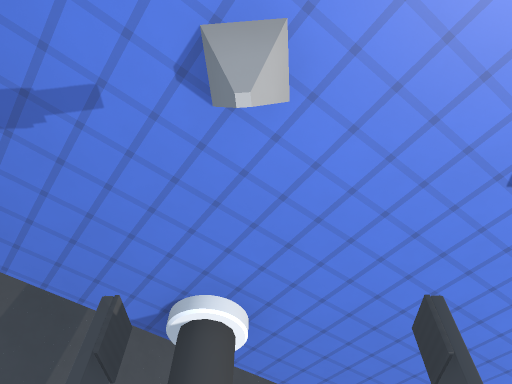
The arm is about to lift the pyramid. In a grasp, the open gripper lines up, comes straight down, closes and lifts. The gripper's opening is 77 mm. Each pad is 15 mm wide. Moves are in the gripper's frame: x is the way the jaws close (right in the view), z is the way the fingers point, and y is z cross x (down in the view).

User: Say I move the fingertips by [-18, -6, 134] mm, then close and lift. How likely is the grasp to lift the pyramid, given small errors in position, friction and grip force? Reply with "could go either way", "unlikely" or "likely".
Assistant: could go either way

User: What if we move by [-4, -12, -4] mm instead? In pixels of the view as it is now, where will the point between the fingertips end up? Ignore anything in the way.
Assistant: [252, 296]

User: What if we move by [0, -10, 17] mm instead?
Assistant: [269, 239]

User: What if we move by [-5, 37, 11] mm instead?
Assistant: [257, 348]

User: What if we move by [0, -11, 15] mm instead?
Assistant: [269, 242]

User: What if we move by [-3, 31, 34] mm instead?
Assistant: [262, 283]

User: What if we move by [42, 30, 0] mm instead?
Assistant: [405, 370]
